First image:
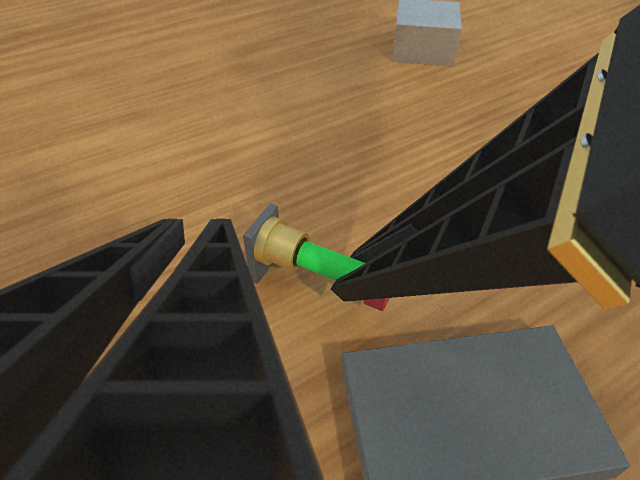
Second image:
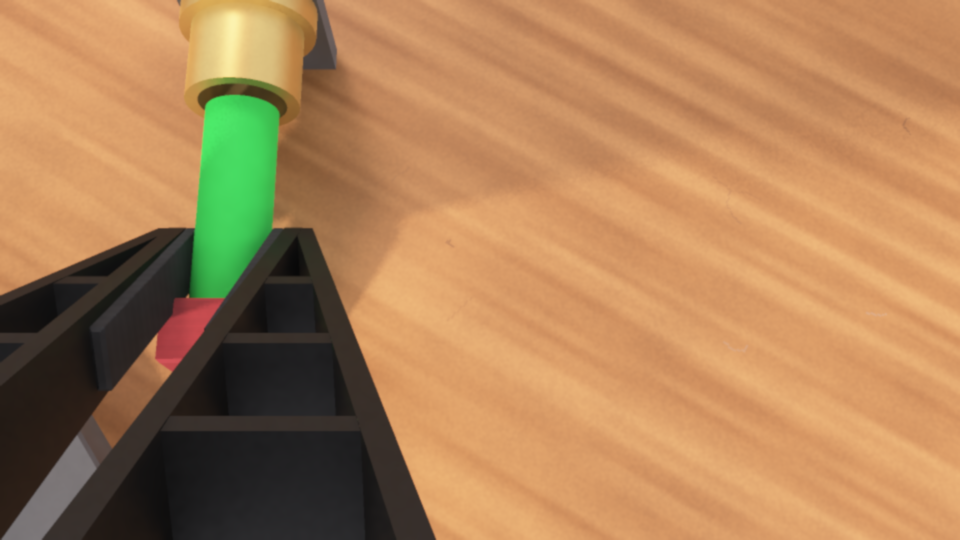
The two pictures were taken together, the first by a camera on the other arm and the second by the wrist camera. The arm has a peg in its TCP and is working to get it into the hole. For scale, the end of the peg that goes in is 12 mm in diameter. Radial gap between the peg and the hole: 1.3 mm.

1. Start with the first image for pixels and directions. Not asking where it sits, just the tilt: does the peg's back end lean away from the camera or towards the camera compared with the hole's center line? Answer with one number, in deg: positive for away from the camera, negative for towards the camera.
0
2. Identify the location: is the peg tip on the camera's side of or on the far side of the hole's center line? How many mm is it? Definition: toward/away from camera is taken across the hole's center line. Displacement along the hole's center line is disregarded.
Far side, 0.2 mm
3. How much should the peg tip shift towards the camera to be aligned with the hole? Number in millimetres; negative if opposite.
0.2
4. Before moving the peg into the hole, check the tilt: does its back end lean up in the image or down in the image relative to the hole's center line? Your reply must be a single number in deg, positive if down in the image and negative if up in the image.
0
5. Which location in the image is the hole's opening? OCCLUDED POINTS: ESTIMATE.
(300, 252)
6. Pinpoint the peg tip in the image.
(302, 253)
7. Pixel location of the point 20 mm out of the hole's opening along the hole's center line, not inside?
(339, 267)
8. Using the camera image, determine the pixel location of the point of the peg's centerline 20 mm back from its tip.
(342, 268)
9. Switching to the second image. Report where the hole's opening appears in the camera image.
(242, 104)
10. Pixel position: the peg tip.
(242, 111)
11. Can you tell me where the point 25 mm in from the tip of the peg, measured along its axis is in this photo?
(232, 255)
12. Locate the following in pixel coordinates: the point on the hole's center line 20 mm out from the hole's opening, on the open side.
(233, 217)
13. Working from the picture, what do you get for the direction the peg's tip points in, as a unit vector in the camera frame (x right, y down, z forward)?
[0.00, -0.95, 0.30]
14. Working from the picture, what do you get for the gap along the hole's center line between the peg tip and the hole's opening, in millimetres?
1.2 mm
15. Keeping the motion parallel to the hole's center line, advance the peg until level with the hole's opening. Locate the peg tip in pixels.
(243, 105)
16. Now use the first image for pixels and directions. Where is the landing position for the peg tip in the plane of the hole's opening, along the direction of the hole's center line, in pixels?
(300, 252)
